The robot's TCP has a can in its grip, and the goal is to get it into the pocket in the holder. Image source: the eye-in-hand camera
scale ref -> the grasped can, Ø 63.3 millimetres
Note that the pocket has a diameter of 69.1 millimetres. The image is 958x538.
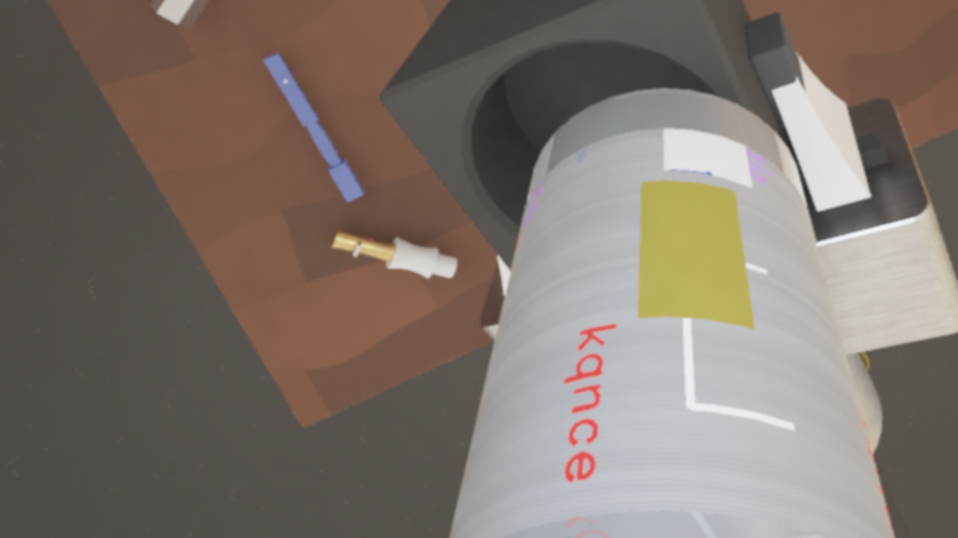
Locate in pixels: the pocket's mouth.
[601, 167]

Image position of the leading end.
[664, 197]

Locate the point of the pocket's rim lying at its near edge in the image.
[616, 49]

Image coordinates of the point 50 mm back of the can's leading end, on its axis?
[666, 374]

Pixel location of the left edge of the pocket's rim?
[468, 145]

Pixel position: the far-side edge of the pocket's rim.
[589, 261]

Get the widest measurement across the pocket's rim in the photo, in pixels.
271 px

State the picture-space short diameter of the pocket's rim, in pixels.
213 px

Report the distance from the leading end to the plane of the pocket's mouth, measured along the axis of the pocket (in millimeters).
11.2 mm

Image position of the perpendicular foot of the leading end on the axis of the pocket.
[595, 195]

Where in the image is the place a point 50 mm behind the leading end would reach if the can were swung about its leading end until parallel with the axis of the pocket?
[646, 373]

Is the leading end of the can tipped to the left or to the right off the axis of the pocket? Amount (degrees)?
left, 4°

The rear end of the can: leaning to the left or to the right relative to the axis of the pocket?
right

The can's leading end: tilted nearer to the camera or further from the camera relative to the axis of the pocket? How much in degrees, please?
further, 1°

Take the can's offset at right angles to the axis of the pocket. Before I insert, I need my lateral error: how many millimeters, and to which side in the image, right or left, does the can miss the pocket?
16.5 mm, right

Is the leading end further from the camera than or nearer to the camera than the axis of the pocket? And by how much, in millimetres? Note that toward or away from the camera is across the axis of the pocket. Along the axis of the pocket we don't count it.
nearer, 2.9 mm

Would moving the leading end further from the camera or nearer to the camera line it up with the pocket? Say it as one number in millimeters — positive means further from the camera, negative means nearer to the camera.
2.9
